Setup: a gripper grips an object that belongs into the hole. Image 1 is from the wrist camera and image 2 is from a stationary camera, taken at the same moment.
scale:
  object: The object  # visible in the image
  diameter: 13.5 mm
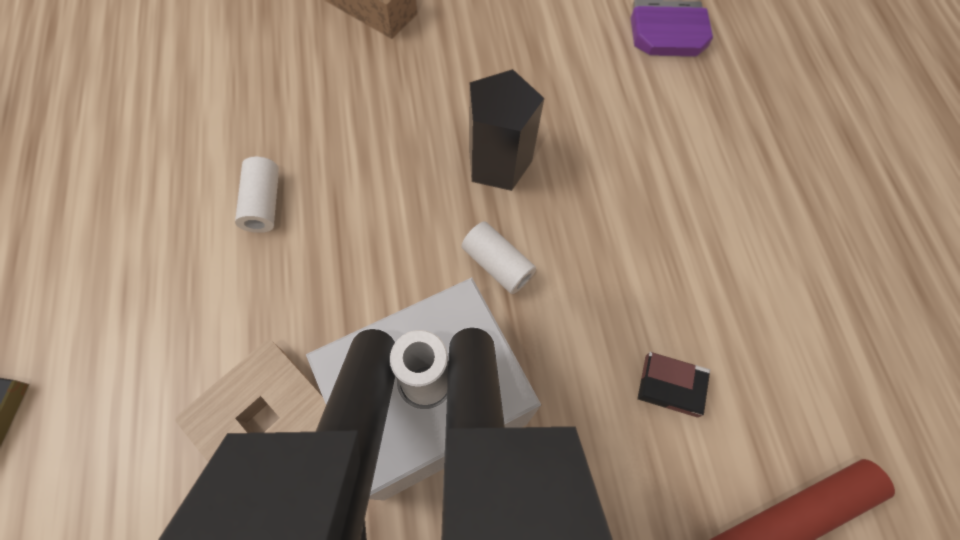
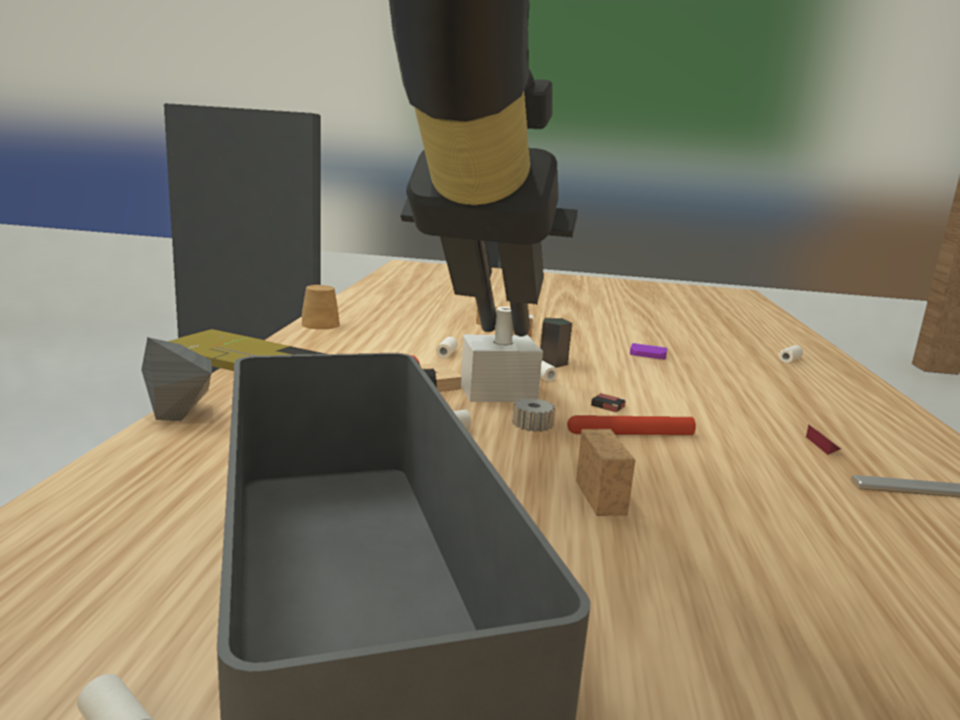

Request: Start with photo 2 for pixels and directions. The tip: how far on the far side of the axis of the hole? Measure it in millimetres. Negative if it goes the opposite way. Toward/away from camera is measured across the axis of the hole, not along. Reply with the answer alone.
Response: 0
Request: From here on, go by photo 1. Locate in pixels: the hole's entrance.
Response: (425, 380)
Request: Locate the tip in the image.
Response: (425, 380)
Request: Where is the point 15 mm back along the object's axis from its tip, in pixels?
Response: (422, 367)
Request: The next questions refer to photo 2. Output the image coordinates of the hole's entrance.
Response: (503, 342)
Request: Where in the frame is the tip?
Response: (503, 342)
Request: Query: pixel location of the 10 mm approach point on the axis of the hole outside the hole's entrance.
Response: (504, 329)
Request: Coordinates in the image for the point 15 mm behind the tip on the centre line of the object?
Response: (504, 323)
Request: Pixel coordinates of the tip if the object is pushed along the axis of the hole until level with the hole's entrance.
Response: (503, 342)
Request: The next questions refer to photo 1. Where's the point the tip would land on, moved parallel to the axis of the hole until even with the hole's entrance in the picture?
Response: (425, 380)
